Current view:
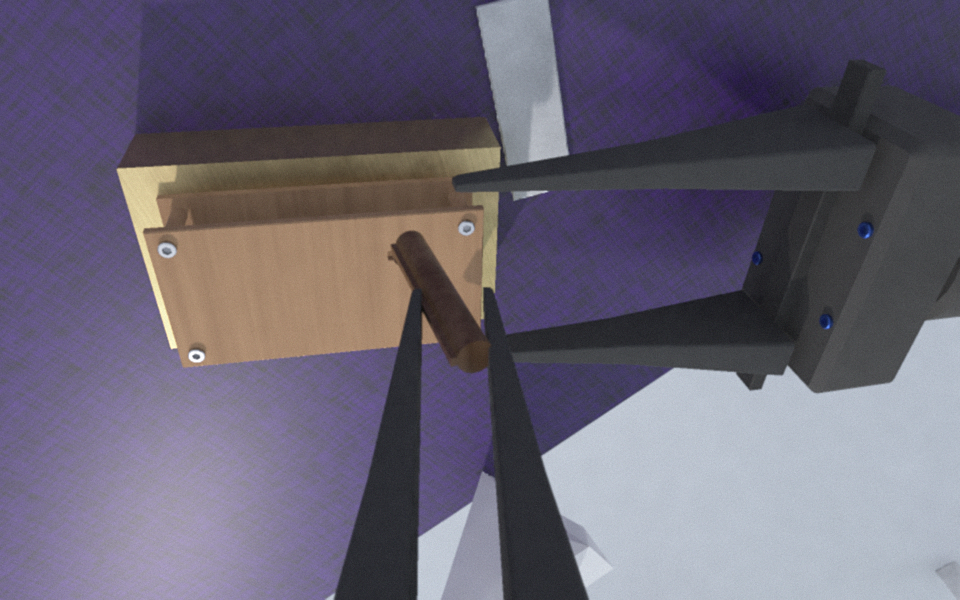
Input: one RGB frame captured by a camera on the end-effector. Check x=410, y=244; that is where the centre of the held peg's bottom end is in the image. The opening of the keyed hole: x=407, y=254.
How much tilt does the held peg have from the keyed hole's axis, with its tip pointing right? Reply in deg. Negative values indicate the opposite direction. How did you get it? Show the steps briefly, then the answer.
Tip at x=410, y=244
50 mm back along its center line: x=468, y=344
If it were straight, that would be at x=432, y=361
The difference has a component of 37.6 px right
At about 4.56 px/mm, that's 37.6 / 4.56 = 8.2 mm
Its tail end leans asin(8.2 / 50) = 9° that way, so its tip points left
So: -9
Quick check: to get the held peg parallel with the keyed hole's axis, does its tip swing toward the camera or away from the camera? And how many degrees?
Toward, 3°
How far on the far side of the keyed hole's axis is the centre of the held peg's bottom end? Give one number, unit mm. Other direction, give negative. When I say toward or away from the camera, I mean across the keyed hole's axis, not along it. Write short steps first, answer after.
Tip at x=410, y=244, keyed hole at x=407, y=254
Gap along the axis ≈ 16.8 mm
Pushed straight in, it lands at x=404, y=214
Its miss has a component of 39.7 px toward the camera
Scale that way ≈ 2.88 px/mm
Offset = 39.7 / 2.88 = 13.8 mm
So: -13.8
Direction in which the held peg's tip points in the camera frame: [-0.33, -0.50, 0.80]
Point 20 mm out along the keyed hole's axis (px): x=414, y=291
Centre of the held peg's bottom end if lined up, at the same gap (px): x=413, y=285
